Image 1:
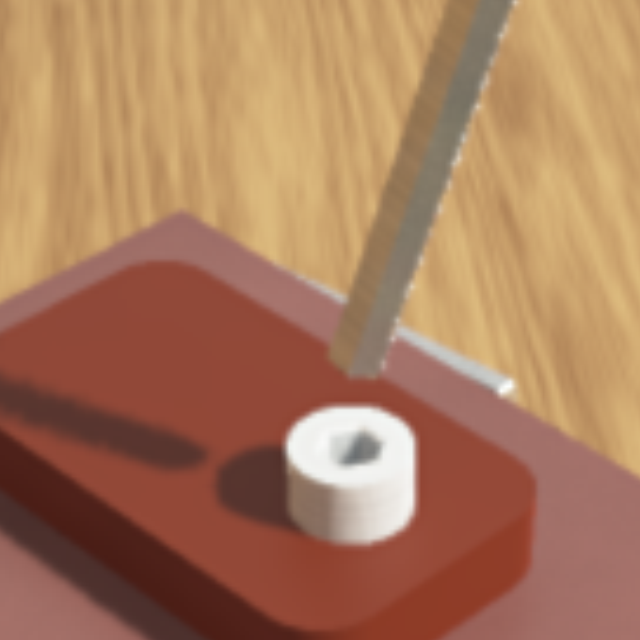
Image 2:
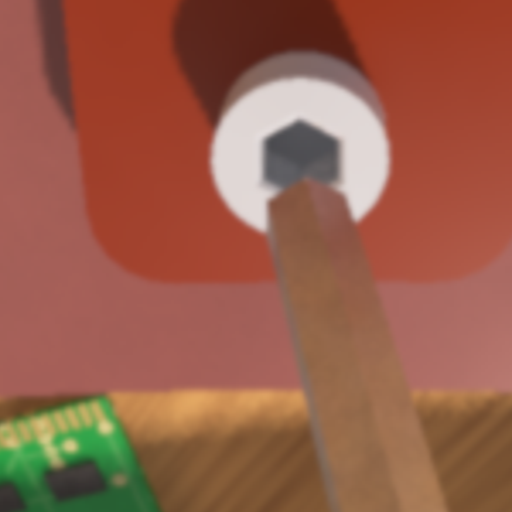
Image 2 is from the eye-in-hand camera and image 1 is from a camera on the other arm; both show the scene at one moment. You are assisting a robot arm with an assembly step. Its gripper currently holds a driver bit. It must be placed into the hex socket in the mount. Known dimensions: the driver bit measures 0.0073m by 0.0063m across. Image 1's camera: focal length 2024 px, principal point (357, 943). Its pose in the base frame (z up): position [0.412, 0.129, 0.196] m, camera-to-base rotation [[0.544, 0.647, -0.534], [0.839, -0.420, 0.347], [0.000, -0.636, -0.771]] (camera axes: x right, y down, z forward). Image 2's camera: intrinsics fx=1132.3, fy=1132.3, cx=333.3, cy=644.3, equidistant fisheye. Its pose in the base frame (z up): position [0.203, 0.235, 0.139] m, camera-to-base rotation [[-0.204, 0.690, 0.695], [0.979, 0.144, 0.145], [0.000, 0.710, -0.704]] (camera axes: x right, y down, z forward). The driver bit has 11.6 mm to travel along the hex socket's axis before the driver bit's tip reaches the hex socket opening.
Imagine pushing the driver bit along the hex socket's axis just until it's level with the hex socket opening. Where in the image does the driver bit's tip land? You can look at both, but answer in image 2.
(307, 161)
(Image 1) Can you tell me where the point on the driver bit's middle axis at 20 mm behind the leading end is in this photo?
(405, 216)
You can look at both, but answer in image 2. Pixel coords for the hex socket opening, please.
(300, 160)
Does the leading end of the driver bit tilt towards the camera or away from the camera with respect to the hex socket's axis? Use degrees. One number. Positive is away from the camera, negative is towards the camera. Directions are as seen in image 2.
-12
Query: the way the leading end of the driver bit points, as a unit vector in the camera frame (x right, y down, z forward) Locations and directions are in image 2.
[-0.18, -0.84, 0.52]
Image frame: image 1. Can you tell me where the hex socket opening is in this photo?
(351, 445)
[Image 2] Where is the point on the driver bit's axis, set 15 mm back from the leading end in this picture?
(339, 333)
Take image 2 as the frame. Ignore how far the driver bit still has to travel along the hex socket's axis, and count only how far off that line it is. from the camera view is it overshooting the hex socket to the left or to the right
to the right
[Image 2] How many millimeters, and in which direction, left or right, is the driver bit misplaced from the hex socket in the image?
0.7 mm, right
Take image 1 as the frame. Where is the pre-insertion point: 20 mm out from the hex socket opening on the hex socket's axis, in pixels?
(350, 301)
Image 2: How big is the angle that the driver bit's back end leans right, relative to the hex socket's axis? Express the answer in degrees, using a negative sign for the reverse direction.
11
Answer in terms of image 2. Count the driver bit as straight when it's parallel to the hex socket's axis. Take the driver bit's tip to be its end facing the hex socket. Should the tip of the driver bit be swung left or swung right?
It should be swung right.
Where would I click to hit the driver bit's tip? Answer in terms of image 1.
(355, 362)
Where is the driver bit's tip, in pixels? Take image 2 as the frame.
(304, 211)
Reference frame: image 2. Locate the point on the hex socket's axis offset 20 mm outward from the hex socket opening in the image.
(293, 255)
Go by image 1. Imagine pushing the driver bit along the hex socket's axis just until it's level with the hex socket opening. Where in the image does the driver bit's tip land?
(355, 443)
